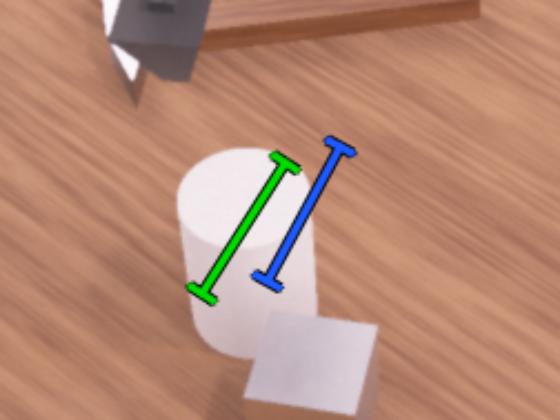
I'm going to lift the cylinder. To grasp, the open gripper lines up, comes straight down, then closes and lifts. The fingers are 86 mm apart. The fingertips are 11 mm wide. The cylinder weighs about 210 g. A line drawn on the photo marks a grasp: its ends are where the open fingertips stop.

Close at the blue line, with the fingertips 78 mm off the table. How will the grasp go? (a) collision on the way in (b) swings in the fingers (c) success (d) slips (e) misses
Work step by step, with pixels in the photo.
Open fingertips: (267, 281) and (340, 146)
Way in: clear.
The fingers overlap it by 4 mm from their tips.
They meet a corner or a slope.
That's too steep for friction to hold.
Answer: d
